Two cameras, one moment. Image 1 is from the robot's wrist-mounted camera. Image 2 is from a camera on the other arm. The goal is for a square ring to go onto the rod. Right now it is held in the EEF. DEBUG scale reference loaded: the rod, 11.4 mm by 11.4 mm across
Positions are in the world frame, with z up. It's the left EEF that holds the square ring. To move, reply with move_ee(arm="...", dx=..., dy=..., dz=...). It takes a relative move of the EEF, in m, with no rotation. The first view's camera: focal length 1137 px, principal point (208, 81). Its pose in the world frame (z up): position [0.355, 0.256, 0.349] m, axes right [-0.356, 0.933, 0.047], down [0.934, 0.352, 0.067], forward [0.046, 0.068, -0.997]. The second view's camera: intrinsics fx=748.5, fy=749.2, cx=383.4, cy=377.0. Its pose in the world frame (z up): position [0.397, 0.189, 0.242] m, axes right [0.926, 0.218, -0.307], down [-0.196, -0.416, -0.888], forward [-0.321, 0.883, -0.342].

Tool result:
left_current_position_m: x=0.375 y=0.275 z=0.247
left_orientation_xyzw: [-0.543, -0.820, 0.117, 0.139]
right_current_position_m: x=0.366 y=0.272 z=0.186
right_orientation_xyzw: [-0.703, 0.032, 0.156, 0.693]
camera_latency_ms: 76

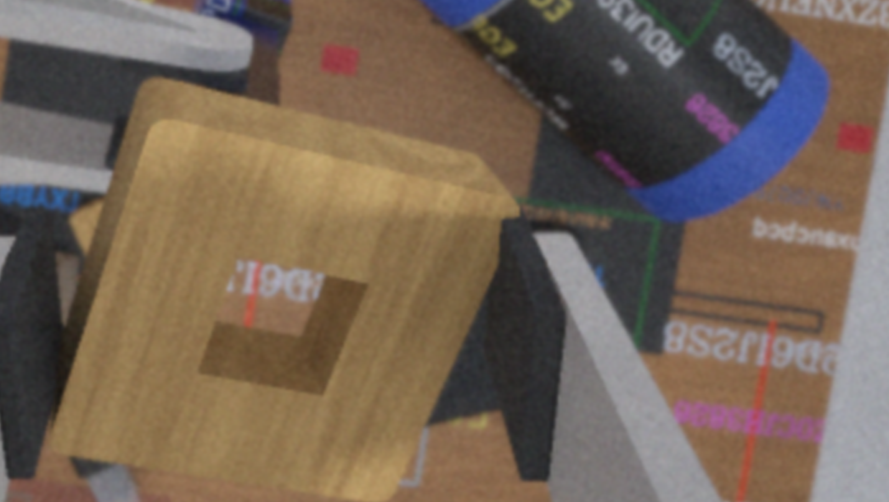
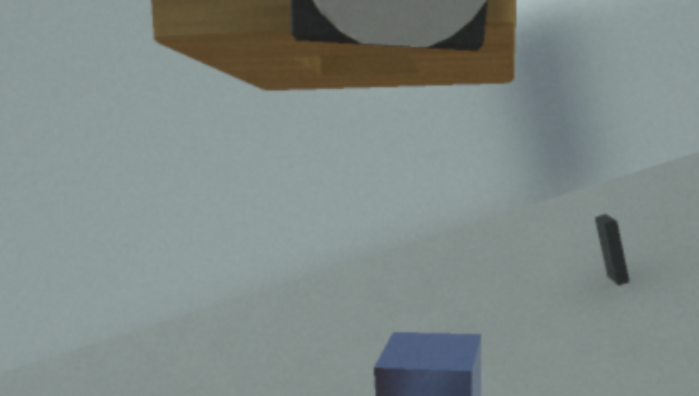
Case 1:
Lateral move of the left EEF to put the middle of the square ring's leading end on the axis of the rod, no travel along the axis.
move_ee(arm="left", dx=0.007, dy=-0.003, dz=-0.002)
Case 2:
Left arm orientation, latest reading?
[-0.543, -0.820, 0.117, 0.139]
